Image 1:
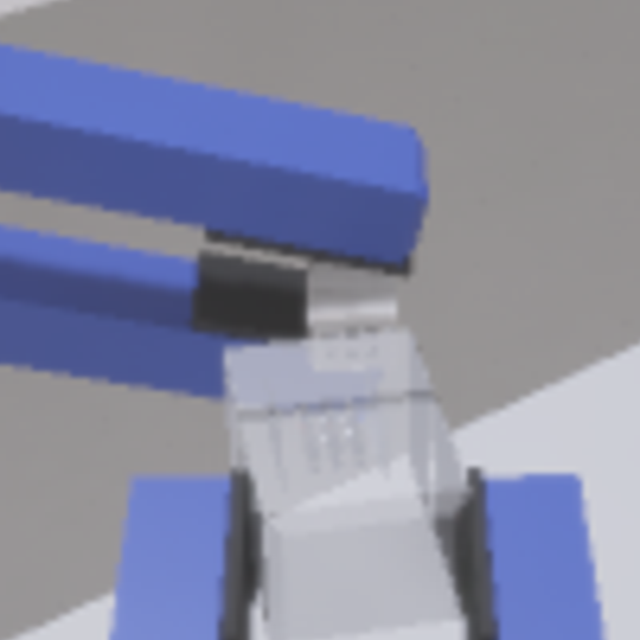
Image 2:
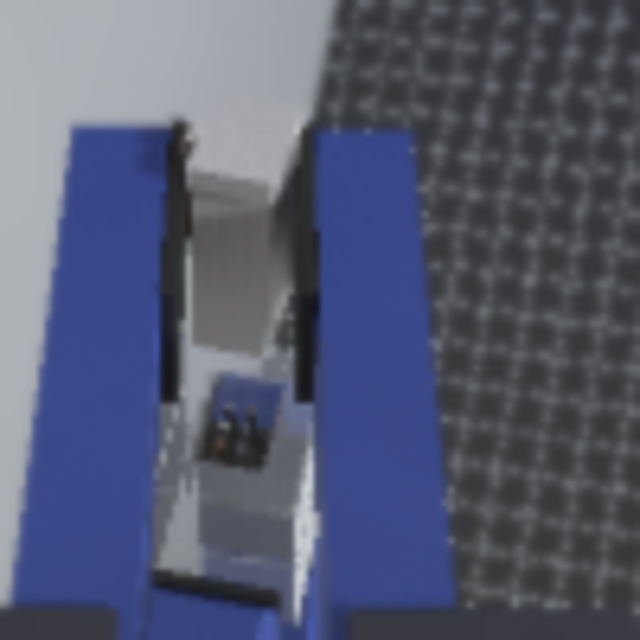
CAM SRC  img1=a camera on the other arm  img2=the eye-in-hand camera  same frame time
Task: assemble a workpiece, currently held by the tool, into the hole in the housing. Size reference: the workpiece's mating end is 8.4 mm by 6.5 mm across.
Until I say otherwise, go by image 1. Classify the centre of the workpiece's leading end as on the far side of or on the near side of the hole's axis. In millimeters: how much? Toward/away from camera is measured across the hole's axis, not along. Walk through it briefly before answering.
Image 1: tip at [354, 344], hole at [318, 403]
Image 2: tip at [242, 320], hole at [234, 420]
Let g be the gap along the axis, d the offset away from image 1's camera, and s the offset to the right in image 1
s ≈ 4.8 mm
In image 1 it looks 4.4 mm out along the axis: 0.62 g - 0.79 d + 0.02 s = 4.4
In image 2 it looks 8.6 mm out along the axis: 0.51 g + 0.42 d + 0.75 s = 8.6
Solving: g = 8.7 mm, d = 1.4 mm
So: far side, 1.4 mm

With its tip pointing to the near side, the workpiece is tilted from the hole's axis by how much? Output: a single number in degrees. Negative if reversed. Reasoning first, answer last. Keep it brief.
Tip at [354, 344]
10 mm back along its center line: [353, 285]
If it were straight, that would be at [335, 286]
The difference has a component of 3.5 px to the far side
At about 8.42 px/mm, that's 3.5 / 8.42 = 0.4 mm
Its rear end leans asin(0.4 / 10) = 2° that way, so its tip points to the near side
So: 2

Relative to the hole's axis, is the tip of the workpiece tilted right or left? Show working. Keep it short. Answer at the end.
Tip at [354, 344]
10 mm back along its center line: [353, 285]
If it were straight, that would be at [335, 286]
The difference has a component of 17.7 px right
At about 10.08 px/mm, that's 17.7 / 10.08 = 1.8 mm
Its rear end leans asin(1.8 / 10) = 10° that way, so its tip points left
So: left

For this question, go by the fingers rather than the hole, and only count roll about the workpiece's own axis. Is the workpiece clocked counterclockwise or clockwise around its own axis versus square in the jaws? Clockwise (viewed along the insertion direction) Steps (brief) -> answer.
Across its tip, its midline runs from [310, 345] to [399, 342]
Square in the fingers, that would run from [310, 336] to [398, 351]
So it's rolled about 15° clockwise
So: clockwise
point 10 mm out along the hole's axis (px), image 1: [300, 340]
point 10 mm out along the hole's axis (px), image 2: [230, 360]
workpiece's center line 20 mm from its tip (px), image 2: [245, 145]
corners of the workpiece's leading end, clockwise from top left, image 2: [219, 280], [290, 294], [265, 362], [192, 347]
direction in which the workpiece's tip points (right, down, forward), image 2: [-0.05, 0.72, 0.69]
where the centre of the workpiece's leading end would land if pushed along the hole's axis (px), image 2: [244, 373]
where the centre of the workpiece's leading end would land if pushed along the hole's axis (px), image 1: [372, 398]

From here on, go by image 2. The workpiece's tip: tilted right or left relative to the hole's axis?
left
